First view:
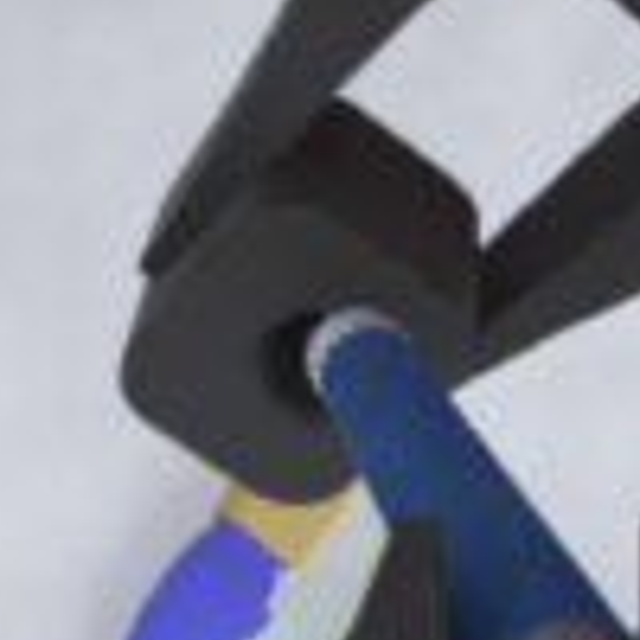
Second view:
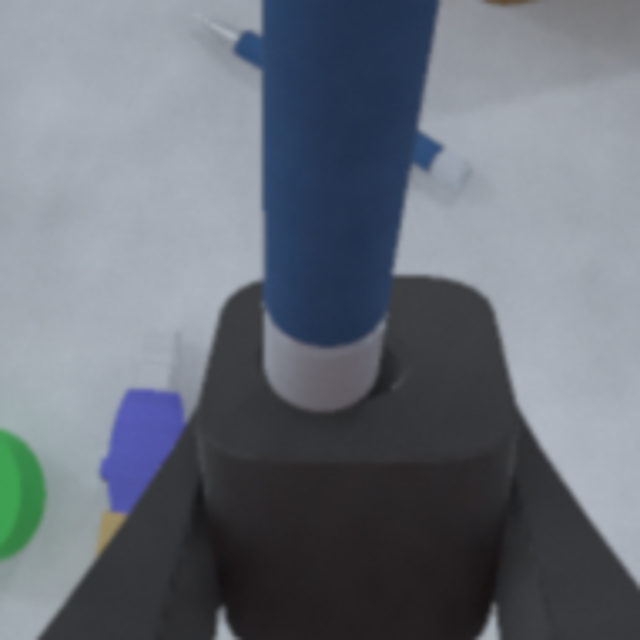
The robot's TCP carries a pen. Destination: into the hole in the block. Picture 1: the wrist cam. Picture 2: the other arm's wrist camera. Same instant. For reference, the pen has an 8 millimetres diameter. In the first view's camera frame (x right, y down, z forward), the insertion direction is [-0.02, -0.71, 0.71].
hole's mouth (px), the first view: [317, 369]
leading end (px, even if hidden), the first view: [356, 354]
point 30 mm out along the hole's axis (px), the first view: [279, 610]
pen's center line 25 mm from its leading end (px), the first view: [403, 431]
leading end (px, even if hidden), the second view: [320, 369]
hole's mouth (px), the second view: [333, 358]
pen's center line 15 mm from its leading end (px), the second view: [330, 233]
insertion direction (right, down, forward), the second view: [-0.02, 0.76, 0.65]
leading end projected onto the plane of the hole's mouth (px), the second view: [321, 390]
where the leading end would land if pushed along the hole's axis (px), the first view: [357, 341]

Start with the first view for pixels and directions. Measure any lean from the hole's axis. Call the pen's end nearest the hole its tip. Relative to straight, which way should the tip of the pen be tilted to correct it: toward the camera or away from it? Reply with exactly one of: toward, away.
toward

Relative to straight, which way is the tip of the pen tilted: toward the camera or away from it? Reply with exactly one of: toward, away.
away

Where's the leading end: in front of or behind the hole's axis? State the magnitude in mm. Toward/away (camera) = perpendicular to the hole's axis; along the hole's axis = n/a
3.4 mm in front
